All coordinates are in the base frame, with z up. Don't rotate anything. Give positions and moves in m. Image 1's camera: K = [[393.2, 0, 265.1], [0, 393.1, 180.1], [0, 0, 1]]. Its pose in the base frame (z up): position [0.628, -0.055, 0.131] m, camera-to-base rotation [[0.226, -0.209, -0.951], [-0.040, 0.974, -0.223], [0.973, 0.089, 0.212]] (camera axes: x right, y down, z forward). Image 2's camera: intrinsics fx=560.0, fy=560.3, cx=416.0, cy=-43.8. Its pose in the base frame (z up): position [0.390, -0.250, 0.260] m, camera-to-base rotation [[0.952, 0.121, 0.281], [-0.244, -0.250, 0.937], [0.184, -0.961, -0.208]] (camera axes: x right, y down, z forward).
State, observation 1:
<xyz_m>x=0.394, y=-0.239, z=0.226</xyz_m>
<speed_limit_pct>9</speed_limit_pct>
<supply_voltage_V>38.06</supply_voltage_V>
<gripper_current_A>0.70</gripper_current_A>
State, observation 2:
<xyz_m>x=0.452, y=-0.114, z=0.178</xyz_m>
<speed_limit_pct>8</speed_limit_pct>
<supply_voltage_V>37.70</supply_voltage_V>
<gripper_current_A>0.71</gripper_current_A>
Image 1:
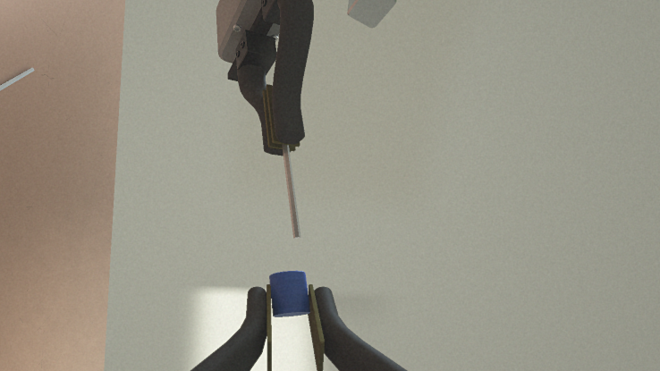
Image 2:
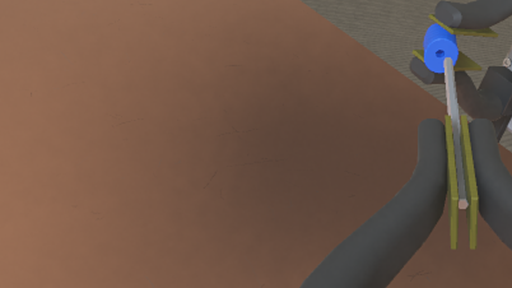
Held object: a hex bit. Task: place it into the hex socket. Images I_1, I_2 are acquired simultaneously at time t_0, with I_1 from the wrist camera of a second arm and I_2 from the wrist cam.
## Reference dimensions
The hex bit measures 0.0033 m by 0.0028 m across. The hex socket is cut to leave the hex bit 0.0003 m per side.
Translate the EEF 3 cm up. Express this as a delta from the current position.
x=0.000, y=0.000, z=0.030
